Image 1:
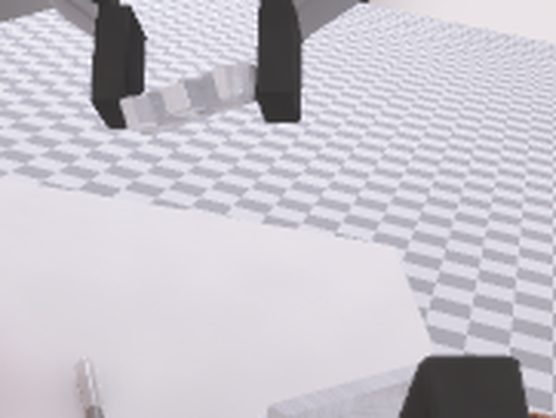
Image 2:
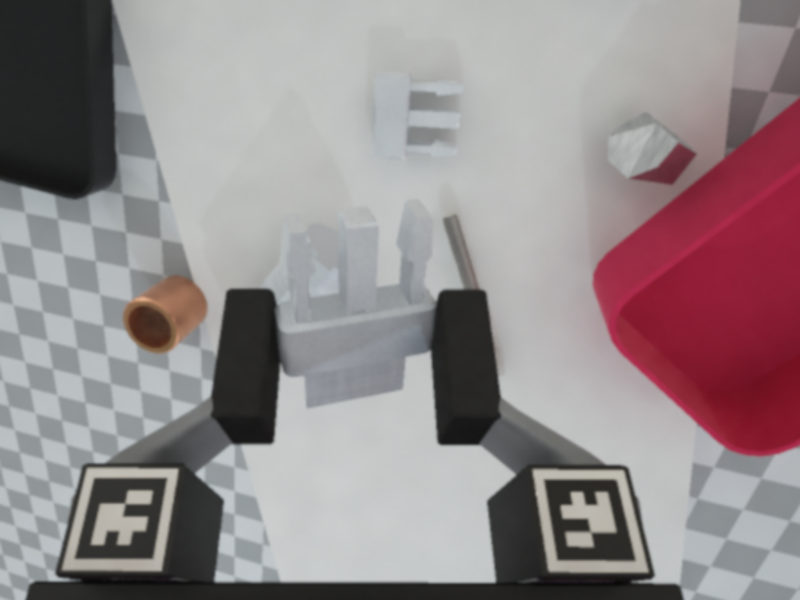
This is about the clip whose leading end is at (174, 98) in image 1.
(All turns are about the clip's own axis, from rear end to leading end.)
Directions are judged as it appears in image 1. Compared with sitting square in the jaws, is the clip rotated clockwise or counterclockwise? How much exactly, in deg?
Counterclockwise, 15°

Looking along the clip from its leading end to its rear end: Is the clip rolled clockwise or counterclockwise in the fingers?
Counterclockwise

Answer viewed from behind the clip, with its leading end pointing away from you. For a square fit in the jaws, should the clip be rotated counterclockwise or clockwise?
Counterclockwise

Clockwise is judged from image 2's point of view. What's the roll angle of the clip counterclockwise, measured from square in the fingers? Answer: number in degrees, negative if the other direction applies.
15
